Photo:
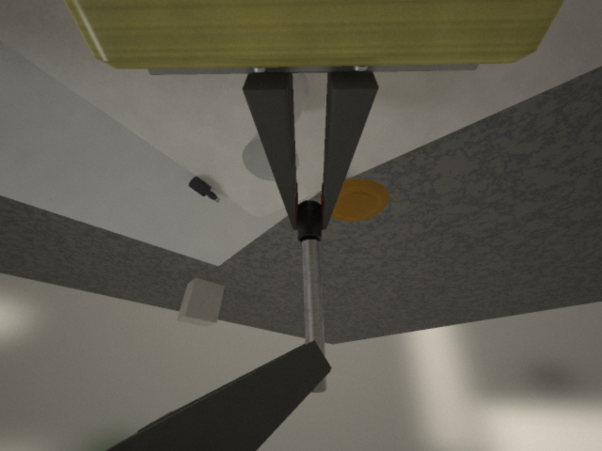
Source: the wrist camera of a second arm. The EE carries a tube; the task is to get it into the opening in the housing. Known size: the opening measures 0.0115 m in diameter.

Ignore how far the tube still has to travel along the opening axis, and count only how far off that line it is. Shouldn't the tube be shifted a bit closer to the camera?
No

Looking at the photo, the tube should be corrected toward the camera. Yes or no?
No

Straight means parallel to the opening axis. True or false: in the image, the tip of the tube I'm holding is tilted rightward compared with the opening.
False

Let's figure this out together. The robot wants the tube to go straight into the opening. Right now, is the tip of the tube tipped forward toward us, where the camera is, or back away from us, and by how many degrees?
Forward toward us, 6 degrees.

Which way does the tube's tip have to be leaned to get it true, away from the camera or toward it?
Away

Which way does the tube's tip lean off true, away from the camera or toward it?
Toward
